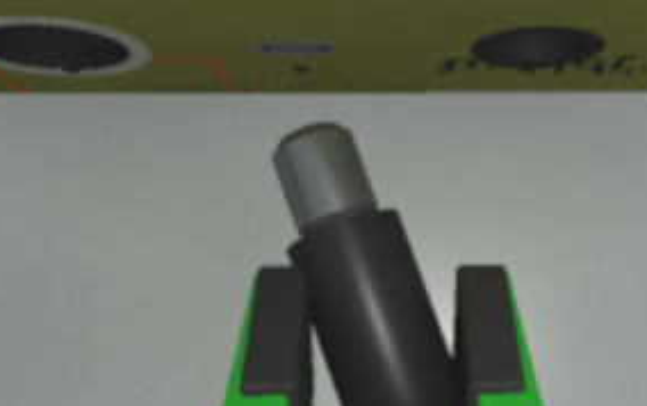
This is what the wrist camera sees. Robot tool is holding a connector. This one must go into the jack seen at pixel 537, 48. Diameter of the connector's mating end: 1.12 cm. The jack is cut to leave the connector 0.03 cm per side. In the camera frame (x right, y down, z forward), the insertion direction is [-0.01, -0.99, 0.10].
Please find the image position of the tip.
[307, 134]
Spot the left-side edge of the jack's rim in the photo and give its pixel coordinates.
[491, 48]
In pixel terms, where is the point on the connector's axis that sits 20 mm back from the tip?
[358, 274]
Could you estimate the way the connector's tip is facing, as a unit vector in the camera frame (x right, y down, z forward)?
[-0.34, -0.93, 0.14]
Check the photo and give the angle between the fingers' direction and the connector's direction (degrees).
49°
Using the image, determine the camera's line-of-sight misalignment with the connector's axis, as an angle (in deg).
74°
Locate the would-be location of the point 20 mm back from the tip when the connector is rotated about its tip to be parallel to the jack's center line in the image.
[307, 284]
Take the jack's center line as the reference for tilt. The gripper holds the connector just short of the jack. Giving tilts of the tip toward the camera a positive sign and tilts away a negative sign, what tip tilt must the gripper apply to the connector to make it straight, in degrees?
+2°
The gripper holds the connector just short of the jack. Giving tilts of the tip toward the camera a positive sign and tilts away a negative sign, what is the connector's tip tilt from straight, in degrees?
-2°
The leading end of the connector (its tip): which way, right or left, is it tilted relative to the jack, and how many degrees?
Left, 19°
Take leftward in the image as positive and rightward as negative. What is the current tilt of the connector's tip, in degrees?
19°
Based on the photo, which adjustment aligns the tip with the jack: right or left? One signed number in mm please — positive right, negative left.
29.9
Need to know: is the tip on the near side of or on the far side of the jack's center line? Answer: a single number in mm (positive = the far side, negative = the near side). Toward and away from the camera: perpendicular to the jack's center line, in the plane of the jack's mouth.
7.5
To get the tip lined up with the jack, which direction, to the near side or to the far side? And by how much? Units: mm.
Near side, 7.5 mm
